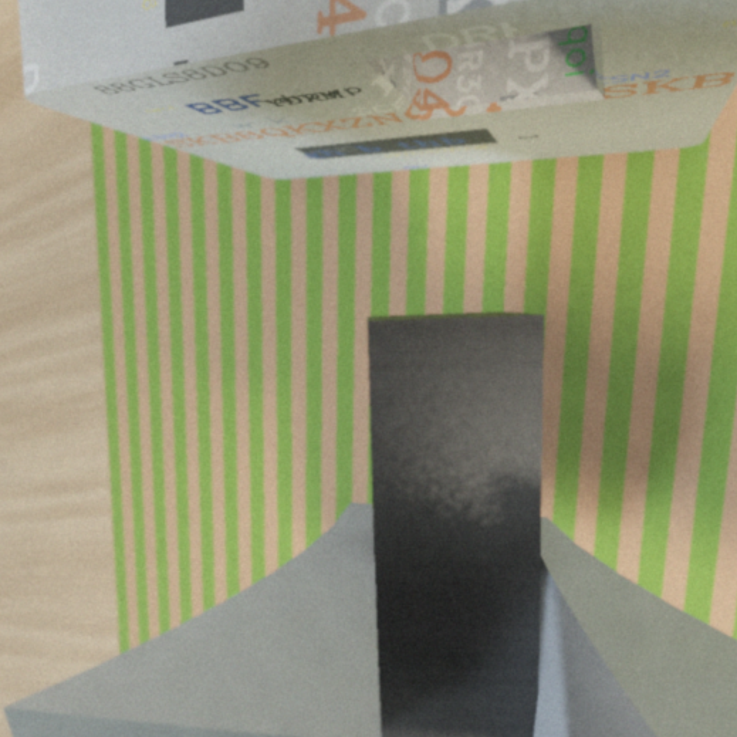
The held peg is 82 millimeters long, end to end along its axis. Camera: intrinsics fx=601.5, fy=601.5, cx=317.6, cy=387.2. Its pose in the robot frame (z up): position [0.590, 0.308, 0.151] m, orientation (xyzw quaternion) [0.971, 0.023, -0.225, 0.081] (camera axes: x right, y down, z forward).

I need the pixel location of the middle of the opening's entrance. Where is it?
[487, 82]
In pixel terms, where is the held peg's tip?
[443, 315]
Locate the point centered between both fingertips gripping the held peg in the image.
[441, 547]
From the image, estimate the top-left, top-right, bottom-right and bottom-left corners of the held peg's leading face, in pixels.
[367, 316], [504, 311], [544, 314], [367, 321]
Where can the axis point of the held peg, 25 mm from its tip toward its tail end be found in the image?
[445, 489]
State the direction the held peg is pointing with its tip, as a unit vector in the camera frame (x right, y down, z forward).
[-0.04, -0.99, -0.14]
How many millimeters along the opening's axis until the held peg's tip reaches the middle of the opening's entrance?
28.9 mm
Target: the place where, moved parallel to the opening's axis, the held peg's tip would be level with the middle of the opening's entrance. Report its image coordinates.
[453, 93]
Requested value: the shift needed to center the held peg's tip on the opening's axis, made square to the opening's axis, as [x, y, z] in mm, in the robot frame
[4.8, 0.0, 2.5]
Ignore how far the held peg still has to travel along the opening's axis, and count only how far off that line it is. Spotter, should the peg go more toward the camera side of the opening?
Yes
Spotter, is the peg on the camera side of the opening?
No
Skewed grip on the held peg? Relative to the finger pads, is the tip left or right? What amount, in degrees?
5° left
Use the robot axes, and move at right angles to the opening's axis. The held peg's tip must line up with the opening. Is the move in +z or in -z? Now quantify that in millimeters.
2.5 mm +z
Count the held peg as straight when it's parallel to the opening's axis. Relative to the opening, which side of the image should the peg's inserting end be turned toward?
Right
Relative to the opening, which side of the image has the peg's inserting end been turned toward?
Left
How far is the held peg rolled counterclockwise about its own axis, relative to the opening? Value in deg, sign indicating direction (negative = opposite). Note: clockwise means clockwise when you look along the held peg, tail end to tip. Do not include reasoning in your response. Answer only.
-22
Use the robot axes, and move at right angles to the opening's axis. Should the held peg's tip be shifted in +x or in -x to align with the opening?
+x
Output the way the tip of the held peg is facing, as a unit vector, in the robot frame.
[-0.05, 1.00, 0.00]
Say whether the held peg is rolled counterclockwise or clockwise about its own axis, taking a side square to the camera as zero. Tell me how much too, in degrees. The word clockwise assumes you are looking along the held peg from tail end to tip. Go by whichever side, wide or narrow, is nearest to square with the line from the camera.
7° clockwise
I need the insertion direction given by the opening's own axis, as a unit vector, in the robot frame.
[0.00, 1.00, 0.00]
